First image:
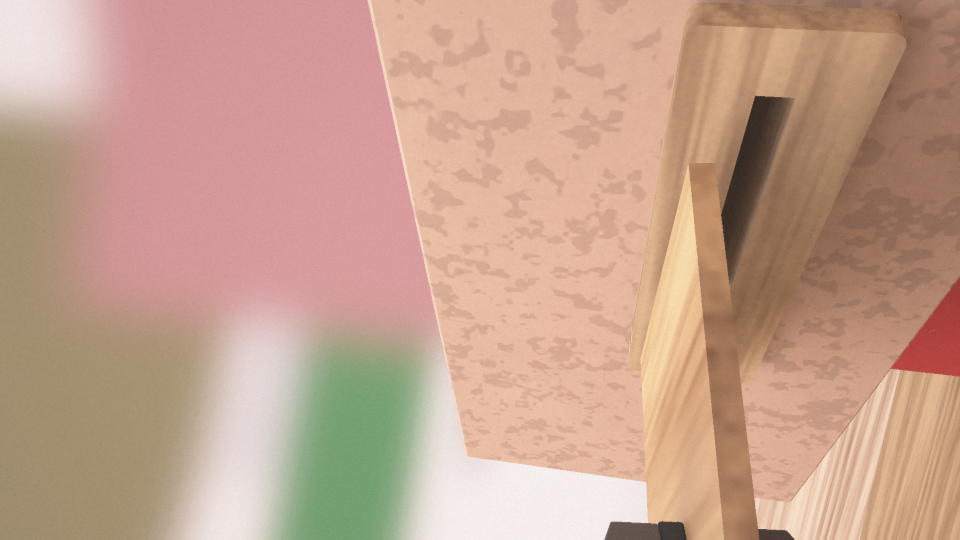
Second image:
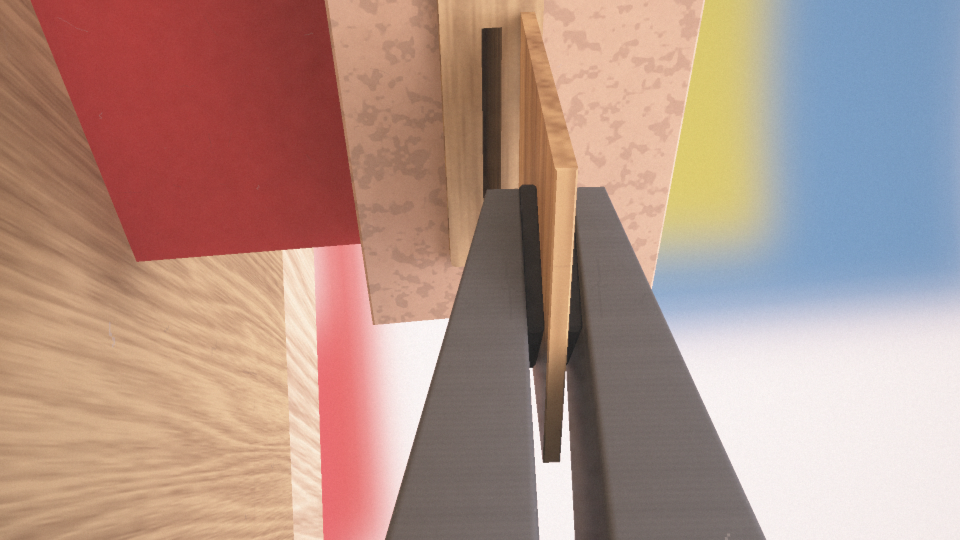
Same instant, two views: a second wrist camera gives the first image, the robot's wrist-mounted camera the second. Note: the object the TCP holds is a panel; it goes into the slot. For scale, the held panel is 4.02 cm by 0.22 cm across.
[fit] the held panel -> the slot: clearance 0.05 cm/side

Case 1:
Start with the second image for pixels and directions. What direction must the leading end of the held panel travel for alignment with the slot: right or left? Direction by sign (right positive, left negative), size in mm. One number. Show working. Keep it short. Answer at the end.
Leading end at (525, 133), slot at (491, 143)
Gap along the axis ≈ 2.4 mm
Pushed straight in, it lands at (523, 126)
Its miss has a component of 35.1 px right
Scale that way ≈ 5.82 px/mm
Offset = 35.1 / 5.82 = 6.0 mm
Final answer: -6.0
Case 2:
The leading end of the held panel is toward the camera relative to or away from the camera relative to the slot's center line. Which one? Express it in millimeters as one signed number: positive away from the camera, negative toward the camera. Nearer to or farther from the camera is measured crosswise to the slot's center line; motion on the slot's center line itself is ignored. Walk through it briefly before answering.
The second image: leading end at (525, 133), slot at (491, 143)
The first image: leading end at (669, 280), slot at (726, 251)
Let g be the gap along the axis, d the offset away from the second image's camera, and s the offset to the right in the second image
s ≈ 6.0 mm
In the second image it looks -0.3 mm out along the axis: 0.52 g + 0.85 d - 0.04 s = -0.3
In the first image it looks 3.0 mm out along the axis: 0.78 g - 0.63 d + 0.04 s = 3.0
Solving: g = 2.3 mm, d = -1.5 mm
Final answer: -1.5
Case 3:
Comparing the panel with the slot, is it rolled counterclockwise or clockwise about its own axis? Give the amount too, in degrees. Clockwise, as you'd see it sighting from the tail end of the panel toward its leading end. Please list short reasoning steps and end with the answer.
Across its leading end, its midline runs from (519, 133) to (532, 133)
Matched to the slot, that would run from (519, 133) to (532, 133)
So it's rolled about 0°
Final answer: 0°
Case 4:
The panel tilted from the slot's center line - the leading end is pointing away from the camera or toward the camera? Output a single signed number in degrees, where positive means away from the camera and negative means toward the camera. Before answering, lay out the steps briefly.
If it were straight, the panel would be seen about 31° from end-on
It's seen about 24° from end-on
Its tail end leans 31 - 24 = 7° toward the camera, so its leading end points away from the camera
Final answer: 7
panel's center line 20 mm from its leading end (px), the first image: (682, 464)
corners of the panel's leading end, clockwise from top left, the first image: (688, 161), (714, 161), (657, 357), (640, 357)
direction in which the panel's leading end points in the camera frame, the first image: [0.07, -0.86, 0.51]
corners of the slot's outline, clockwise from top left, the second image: (481, 28), (501, 27), (500, 237), (483, 238)
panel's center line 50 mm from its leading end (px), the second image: (554, 312)
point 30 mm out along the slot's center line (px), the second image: (518, 250)
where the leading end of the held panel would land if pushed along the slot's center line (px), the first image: (670, 263)
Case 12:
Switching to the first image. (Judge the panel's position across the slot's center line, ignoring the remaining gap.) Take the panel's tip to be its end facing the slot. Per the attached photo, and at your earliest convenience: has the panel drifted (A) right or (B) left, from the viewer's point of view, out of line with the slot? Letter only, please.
B
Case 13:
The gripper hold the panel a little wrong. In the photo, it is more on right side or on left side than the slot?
Left side
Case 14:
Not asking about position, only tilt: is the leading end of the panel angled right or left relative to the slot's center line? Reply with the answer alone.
left
